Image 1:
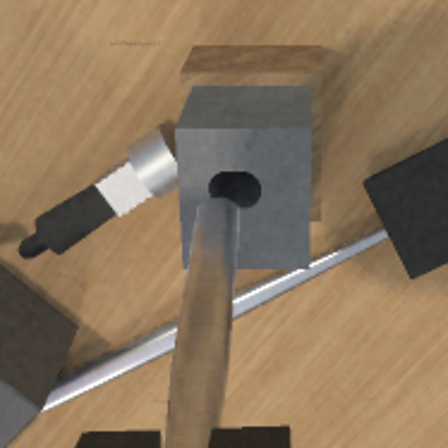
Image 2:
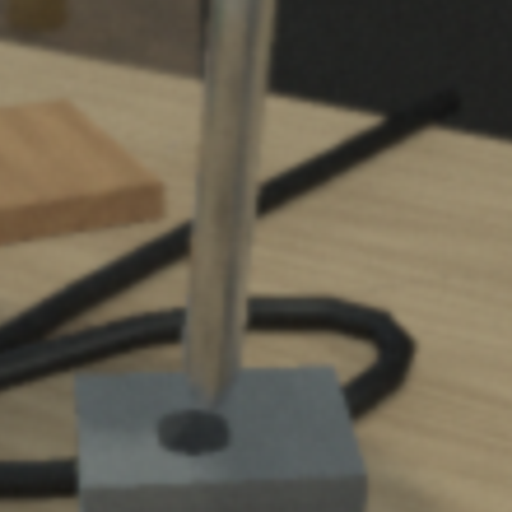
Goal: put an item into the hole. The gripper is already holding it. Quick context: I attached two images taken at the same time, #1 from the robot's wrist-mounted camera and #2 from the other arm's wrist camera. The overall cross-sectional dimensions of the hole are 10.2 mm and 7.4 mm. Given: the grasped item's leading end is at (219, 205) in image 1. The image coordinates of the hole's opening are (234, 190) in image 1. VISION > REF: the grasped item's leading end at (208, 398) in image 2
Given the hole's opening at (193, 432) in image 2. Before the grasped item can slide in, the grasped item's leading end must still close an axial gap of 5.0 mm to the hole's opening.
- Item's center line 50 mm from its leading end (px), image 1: (203, 339)
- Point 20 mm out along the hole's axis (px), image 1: (228, 225)
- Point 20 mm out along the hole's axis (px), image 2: (192, 246)
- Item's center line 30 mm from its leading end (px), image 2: (233, 101)
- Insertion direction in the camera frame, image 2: [0.02, 0.85, 0.53]
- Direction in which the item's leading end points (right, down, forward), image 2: [-0.06, 0.86, 0.51]
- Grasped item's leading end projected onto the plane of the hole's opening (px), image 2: (209, 444)
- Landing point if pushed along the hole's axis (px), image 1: (220, 197)

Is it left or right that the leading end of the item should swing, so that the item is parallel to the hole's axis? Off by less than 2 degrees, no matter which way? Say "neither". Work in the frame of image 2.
Right

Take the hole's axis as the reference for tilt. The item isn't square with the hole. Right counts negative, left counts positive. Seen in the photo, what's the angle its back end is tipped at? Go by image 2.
-5°

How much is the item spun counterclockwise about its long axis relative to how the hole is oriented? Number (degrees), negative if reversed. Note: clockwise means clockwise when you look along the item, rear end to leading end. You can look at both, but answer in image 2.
2

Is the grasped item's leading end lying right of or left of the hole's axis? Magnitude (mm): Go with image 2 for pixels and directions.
Right, 2 mm

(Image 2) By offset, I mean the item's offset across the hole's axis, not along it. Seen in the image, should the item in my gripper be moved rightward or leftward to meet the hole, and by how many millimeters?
Leftward, 2 mm

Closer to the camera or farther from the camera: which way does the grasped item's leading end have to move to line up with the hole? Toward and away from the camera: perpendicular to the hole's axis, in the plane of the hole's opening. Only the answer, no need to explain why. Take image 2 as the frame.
Farther

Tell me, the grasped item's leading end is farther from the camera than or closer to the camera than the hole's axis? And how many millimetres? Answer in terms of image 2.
Closer, 3 mm

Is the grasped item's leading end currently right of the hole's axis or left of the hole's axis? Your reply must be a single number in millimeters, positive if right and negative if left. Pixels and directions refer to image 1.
-2

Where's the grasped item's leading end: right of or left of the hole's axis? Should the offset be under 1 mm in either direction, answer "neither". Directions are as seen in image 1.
Left
